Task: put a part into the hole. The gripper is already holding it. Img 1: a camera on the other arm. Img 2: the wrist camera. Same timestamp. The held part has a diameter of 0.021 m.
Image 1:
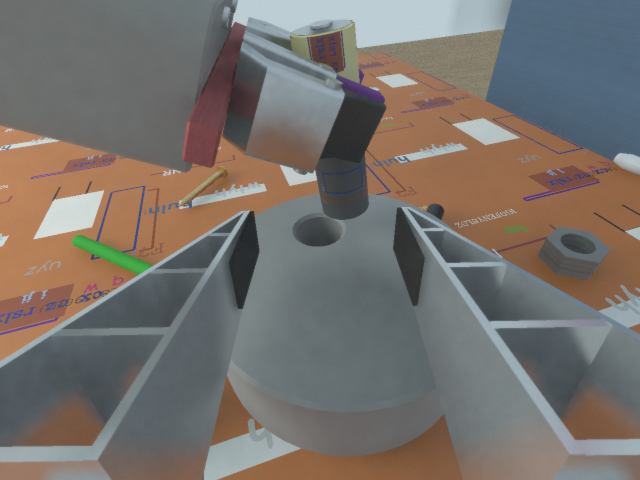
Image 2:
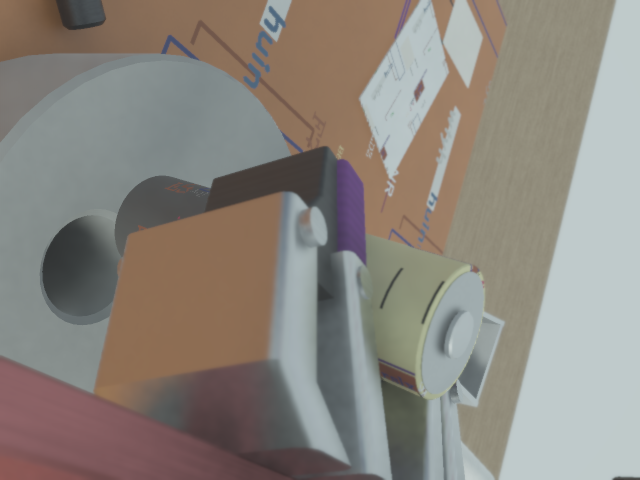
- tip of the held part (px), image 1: [345, 206]
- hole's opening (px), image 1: [319, 228]
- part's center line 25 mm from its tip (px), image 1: [338, 155]
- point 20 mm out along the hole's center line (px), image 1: [316, 192]
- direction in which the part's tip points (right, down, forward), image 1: [0.16, 0.74, 0.65]
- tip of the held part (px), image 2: [156, 224]
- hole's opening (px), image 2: [93, 267]
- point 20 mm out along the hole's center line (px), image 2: [158, 285]
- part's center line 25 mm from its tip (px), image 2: [239, 254]
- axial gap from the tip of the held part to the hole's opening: 11.1 mm
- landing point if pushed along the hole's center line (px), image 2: [121, 216]
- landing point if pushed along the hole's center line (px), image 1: [345, 225]

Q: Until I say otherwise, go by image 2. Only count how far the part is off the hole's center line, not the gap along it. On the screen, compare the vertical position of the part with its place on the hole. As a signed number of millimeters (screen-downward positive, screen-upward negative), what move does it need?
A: +12.1 mm

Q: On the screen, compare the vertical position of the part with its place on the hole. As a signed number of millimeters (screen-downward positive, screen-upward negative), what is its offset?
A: -12.1 mm

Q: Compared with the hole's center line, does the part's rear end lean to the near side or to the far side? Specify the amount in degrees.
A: 2° to the near side

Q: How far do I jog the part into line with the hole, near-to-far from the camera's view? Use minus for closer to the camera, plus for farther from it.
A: -3.6 mm

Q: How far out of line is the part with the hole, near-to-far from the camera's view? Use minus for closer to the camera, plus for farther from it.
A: +3.6 mm

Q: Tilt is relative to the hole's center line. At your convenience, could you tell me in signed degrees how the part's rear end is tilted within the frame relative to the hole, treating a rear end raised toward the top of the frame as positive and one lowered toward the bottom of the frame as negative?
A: -6°

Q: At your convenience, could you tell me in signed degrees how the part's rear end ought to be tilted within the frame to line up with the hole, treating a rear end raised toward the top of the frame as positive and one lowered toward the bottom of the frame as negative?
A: +6°

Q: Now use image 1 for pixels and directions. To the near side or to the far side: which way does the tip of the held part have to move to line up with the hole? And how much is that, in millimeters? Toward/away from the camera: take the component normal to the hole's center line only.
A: 1.9 mm to the near side

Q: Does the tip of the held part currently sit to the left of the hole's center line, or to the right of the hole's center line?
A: right
